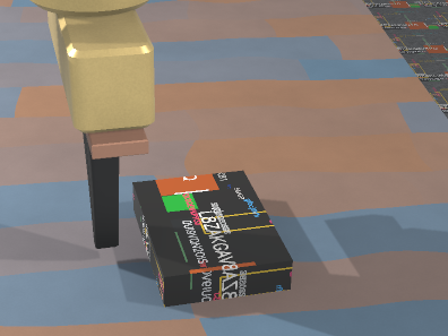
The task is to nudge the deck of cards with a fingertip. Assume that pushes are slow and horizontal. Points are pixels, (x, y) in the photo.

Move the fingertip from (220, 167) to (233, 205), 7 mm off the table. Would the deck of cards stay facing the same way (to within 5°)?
No.
